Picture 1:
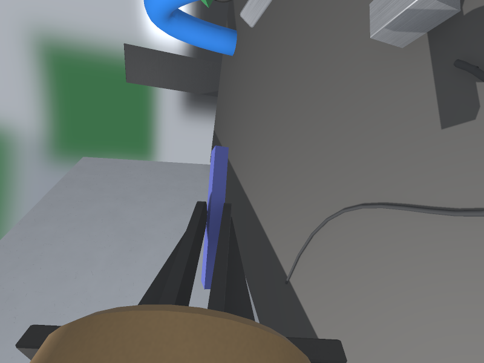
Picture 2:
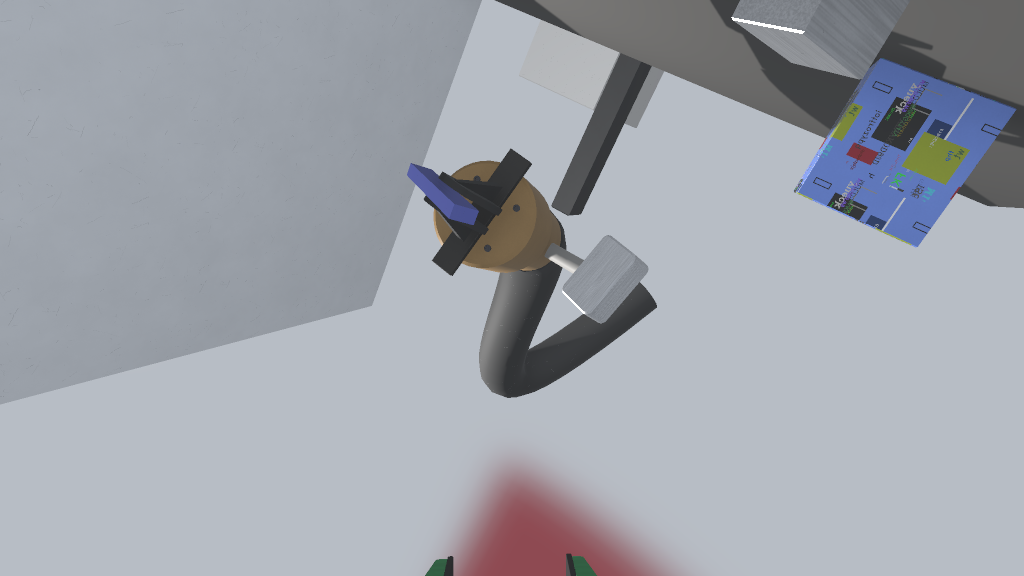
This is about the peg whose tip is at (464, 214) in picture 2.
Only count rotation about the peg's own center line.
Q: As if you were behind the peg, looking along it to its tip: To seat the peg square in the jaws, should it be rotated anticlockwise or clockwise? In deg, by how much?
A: Anticlockwise, 16°
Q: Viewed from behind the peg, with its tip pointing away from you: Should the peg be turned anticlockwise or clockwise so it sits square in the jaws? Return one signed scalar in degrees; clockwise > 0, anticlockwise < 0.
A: -16
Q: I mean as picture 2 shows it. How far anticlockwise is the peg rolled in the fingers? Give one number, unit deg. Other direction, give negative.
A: +16
